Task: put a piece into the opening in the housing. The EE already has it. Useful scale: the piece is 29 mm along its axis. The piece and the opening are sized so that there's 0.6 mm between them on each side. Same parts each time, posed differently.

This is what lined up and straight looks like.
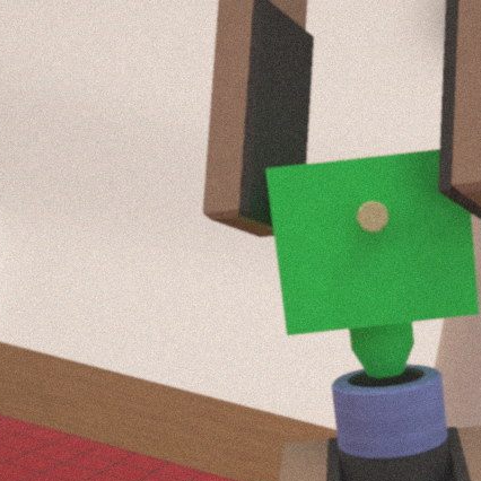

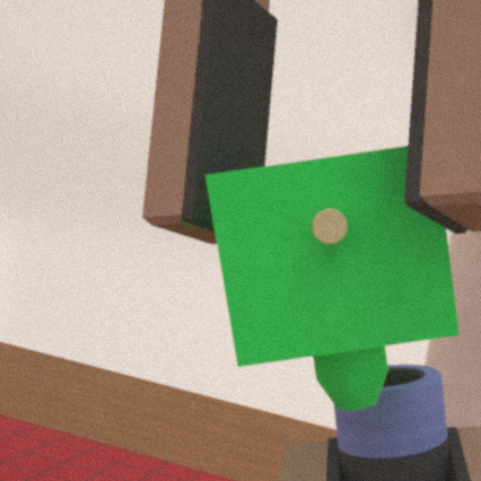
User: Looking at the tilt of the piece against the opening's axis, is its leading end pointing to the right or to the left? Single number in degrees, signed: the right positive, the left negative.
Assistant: 1.9

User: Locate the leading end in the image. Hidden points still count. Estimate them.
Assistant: [356, 404]

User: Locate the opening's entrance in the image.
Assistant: [386, 376]

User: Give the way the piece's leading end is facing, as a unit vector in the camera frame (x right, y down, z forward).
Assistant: [0.14, 0.98, 0.15]

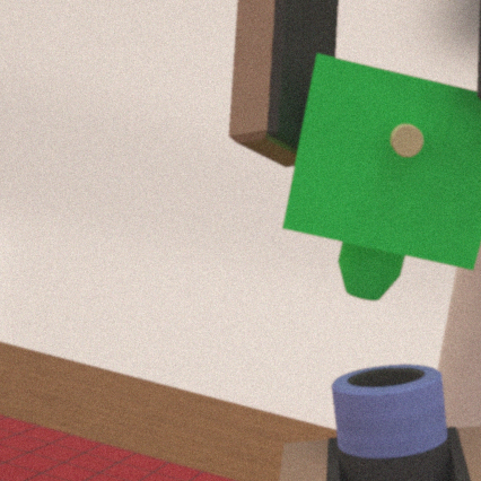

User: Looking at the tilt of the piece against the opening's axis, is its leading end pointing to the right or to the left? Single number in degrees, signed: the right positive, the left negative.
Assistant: -19.0

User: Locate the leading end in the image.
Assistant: [362, 294]

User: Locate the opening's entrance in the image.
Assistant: [386, 376]

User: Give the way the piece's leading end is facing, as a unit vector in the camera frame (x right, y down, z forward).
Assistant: [-0.22, 0.93, 0.29]

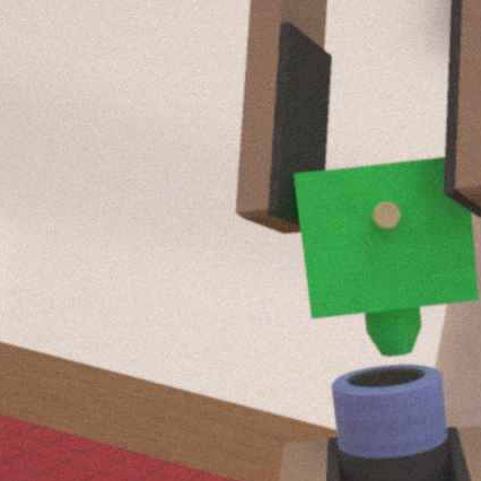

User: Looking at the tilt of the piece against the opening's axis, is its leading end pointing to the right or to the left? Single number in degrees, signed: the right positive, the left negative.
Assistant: 0.0

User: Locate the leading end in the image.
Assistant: [396, 352]

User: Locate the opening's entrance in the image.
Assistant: [386, 376]

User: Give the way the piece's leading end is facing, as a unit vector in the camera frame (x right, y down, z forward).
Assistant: [0.11, 0.98, 0.17]

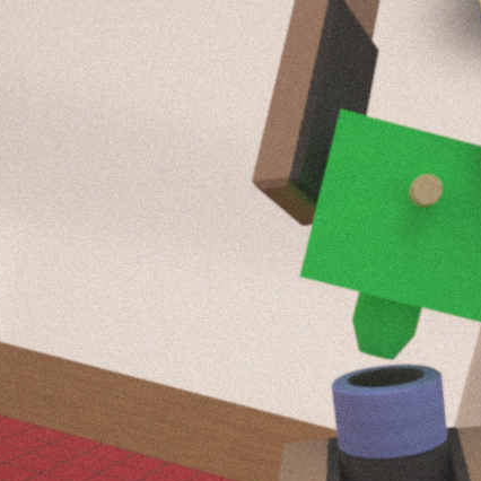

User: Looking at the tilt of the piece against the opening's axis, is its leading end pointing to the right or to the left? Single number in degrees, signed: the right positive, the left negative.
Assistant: -20.3

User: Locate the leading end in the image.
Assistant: [376, 354]

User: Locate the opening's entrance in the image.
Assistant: [386, 376]

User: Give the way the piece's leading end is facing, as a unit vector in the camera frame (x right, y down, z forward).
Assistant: [-0.24, 0.97, 0.08]

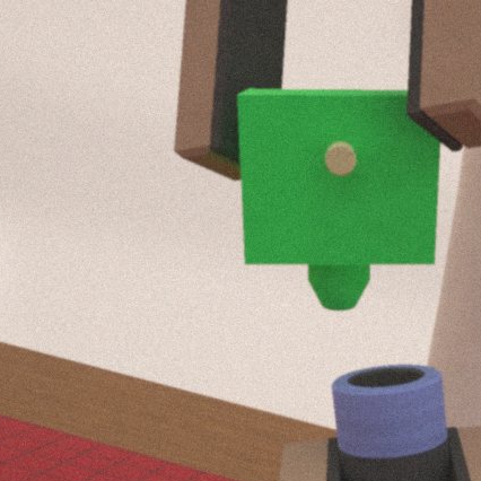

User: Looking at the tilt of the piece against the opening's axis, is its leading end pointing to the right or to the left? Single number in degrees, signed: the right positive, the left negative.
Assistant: -6.6

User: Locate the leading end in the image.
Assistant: [338, 305]

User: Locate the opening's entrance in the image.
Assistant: [386, 376]

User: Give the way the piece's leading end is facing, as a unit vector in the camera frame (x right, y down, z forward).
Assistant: [-0.01, 0.94, 0.35]

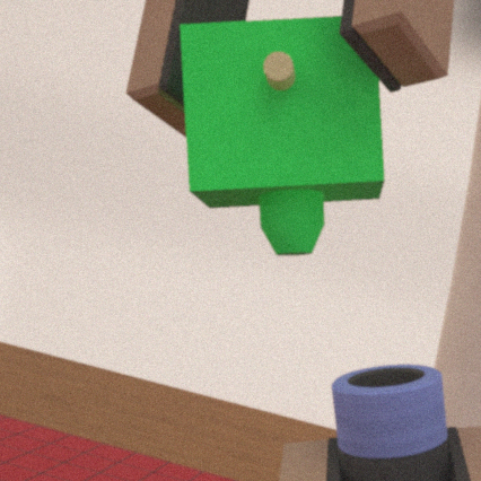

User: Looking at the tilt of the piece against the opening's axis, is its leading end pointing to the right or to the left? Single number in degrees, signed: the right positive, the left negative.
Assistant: -3.3

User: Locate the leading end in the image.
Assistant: [294, 254]

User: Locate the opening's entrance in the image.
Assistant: [386, 376]

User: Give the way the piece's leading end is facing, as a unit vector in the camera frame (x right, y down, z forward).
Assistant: [0.05, 1.00, 0.00]

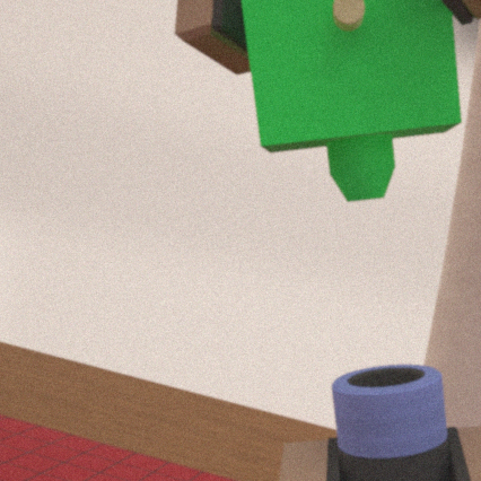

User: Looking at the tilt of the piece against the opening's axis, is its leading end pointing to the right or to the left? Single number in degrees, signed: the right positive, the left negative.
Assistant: 0.2

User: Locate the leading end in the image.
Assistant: [365, 200]

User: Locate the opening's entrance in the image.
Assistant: [386, 376]

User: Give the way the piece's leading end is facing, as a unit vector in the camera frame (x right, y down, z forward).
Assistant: [0.11, 0.98, 0.17]
